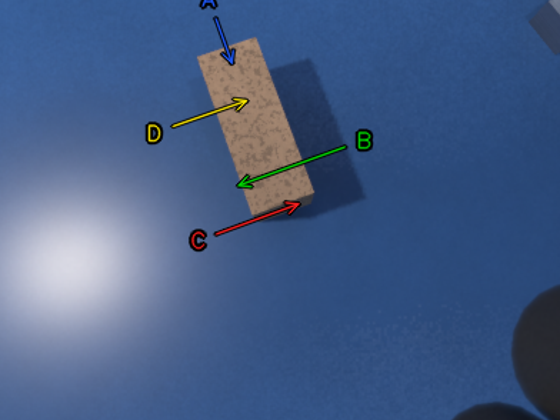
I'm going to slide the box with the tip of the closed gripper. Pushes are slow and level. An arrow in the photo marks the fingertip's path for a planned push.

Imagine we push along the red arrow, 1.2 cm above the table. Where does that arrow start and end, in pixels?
From [216, 234] to [298, 204]

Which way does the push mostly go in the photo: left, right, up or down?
right

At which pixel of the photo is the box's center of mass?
[257, 134]

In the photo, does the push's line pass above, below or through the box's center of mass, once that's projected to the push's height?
Below it

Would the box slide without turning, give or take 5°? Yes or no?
No
